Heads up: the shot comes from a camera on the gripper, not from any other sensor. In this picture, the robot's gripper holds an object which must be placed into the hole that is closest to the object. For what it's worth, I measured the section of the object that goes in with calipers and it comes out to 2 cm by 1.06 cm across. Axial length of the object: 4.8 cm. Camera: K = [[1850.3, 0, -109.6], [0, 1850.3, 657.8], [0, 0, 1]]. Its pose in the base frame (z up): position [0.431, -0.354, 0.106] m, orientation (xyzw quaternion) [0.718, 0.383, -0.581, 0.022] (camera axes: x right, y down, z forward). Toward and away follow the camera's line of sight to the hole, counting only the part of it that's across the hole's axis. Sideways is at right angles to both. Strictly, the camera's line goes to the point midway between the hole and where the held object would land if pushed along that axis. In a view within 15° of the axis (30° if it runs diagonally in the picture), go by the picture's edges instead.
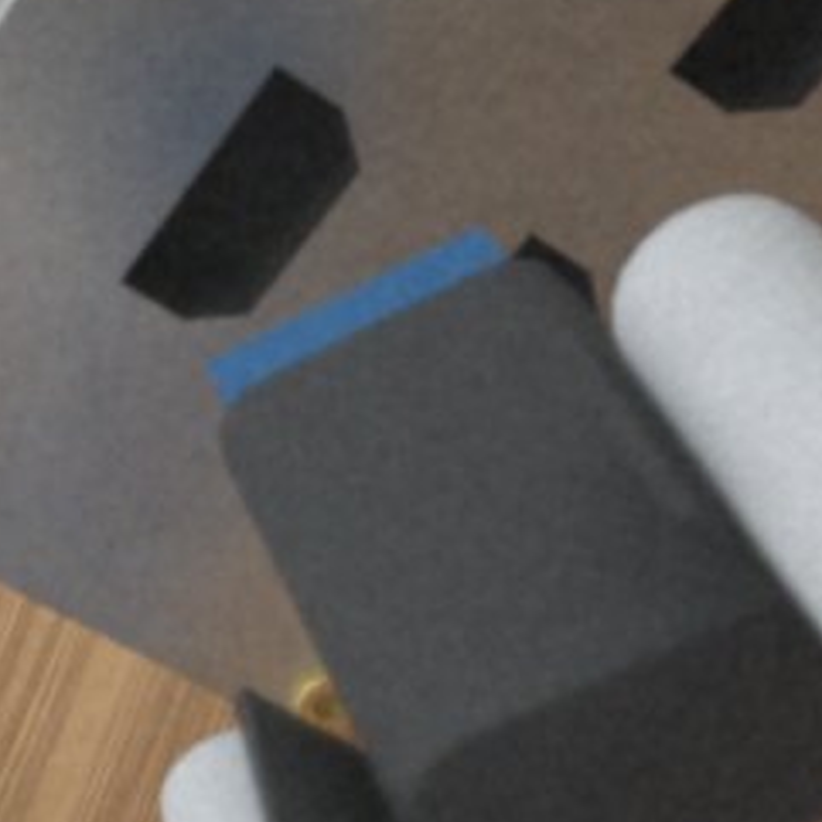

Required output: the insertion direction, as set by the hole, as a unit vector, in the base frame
[-1.00, 0.00, 0.00]
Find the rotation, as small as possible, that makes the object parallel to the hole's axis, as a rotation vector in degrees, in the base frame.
[0, -3, -2]
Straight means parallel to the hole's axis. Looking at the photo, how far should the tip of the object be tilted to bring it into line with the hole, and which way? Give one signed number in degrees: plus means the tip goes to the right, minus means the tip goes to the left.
2.8°
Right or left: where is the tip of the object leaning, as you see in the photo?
left
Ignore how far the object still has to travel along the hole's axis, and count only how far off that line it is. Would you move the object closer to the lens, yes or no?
Yes
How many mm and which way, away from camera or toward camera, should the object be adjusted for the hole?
4.2 mm toward the camera.
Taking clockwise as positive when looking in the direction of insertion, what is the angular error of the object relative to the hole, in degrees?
30.7°
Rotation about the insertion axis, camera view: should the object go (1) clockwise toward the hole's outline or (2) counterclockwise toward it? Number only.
2
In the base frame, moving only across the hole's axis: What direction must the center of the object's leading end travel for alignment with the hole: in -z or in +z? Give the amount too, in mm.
4.8 mm +z
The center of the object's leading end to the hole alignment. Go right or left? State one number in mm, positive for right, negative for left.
-2.5
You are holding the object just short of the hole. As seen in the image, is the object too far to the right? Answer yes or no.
Yes
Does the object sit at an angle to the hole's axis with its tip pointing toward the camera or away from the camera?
toward
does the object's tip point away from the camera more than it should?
no
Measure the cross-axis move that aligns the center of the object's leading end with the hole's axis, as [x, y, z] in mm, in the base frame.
[0.0, -0.3, 4.8]
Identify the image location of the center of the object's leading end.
(364,354)
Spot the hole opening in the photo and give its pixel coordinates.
(249,211)
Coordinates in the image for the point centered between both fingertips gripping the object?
(530,605)
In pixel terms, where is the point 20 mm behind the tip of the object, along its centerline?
(461,498)
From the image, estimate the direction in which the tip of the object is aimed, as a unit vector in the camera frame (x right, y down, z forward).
[-0.09, -0.57, 0.81]
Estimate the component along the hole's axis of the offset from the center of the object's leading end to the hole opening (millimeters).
21.0
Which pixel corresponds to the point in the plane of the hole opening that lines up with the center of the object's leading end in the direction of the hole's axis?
(300,238)
